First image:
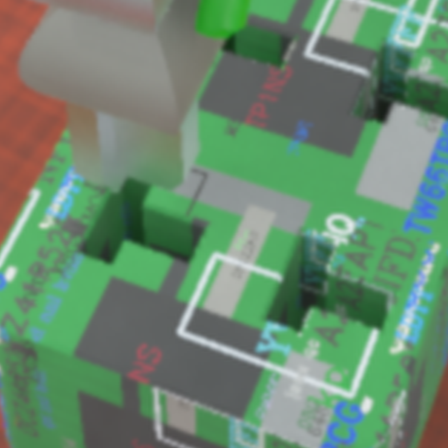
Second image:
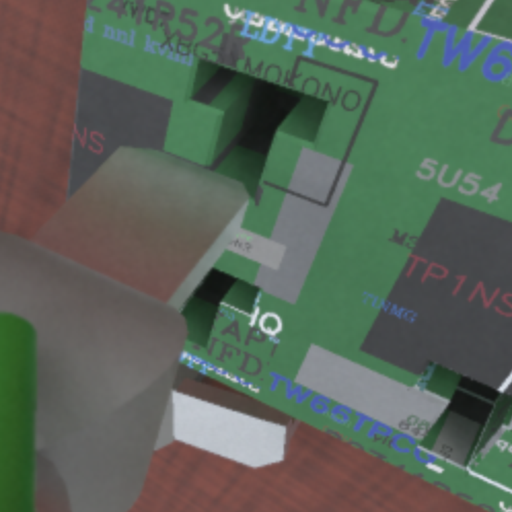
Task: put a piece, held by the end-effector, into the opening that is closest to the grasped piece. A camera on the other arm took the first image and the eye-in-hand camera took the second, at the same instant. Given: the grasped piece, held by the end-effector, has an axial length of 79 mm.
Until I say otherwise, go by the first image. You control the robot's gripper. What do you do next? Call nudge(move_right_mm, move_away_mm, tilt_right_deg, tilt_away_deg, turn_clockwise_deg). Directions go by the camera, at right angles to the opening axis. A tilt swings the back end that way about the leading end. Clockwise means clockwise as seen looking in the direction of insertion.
nudge(0.0, 0.0, 0, 0, 0)
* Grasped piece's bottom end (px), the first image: (144, 169)
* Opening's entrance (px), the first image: (148, 226)
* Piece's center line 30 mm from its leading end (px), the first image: (135, 42)
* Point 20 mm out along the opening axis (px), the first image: (143, 149)
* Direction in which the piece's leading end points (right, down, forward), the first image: [0.08, 0.73, 0.68]
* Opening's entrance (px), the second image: (243, 139)
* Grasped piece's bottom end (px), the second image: (189, 202)
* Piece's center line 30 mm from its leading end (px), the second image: (56, 360)
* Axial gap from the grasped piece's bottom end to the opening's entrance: 14.9 mm
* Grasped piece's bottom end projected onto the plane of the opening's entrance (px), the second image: (242, 139)
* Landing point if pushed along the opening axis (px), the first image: (148, 226)

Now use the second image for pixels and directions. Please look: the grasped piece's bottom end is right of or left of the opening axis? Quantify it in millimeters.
Left, 0.1 mm
